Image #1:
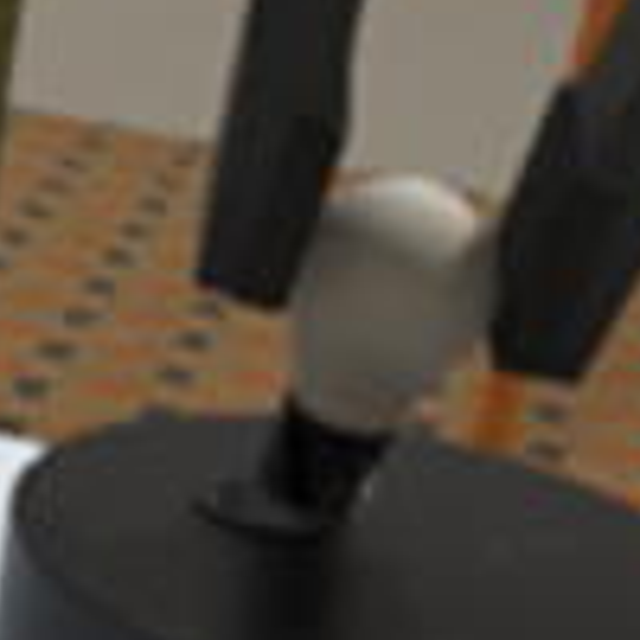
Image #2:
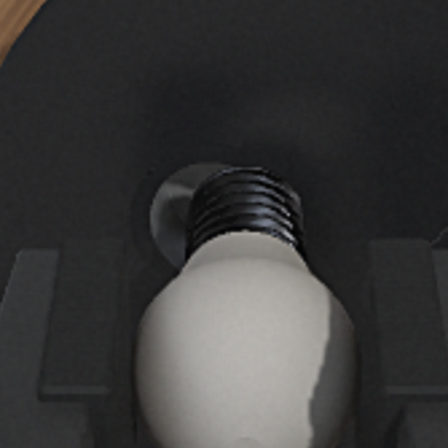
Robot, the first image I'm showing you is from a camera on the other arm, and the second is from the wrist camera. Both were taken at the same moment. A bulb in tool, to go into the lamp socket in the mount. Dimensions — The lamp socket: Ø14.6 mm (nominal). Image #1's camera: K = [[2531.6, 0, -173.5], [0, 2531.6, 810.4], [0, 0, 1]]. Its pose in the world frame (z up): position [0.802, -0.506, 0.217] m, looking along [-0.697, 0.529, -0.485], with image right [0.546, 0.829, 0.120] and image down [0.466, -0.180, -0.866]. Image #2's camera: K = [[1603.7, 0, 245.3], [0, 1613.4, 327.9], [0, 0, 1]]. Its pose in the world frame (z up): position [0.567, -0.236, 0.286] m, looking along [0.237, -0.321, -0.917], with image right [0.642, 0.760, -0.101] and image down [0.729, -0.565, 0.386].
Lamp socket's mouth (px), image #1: (271, 503)
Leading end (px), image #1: (309, 488)
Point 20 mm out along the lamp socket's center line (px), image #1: (306, 345)
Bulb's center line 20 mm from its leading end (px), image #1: (363, 353)
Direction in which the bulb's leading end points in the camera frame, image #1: [-0.18, 0.70, 0.70]
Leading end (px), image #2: (245, 212)
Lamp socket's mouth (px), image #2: (211, 222)
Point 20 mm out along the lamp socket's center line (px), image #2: (188, 283)
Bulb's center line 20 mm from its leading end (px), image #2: (245, 317)
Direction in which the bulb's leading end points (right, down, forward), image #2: [0.00, -0.61, 0.79]
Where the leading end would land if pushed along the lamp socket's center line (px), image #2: (247, 207)
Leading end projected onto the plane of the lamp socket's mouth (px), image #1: (306, 503)
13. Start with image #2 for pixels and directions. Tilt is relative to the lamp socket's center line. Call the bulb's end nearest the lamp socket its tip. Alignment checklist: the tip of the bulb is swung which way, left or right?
left
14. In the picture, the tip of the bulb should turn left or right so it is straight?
right
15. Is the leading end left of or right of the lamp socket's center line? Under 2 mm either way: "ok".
Right
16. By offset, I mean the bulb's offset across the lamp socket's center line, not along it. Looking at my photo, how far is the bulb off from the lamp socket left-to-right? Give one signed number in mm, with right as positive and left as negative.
+3.5 mm
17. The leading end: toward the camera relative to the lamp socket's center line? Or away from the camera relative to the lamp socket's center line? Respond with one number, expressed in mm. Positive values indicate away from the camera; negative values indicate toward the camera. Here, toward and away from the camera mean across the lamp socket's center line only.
-3.2
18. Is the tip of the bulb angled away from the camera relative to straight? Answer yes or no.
no
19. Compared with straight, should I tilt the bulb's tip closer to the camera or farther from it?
Farther from the camera.
